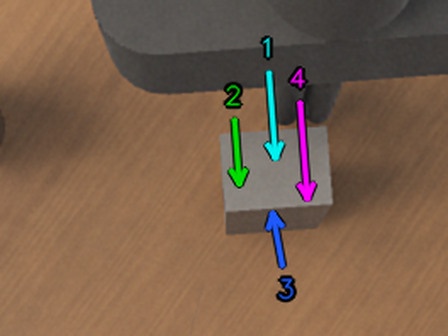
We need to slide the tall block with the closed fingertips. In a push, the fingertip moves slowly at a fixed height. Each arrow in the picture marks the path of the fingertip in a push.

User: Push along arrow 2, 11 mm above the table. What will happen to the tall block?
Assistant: It slides, and turns counterclockwise by about 25° (seen from above).
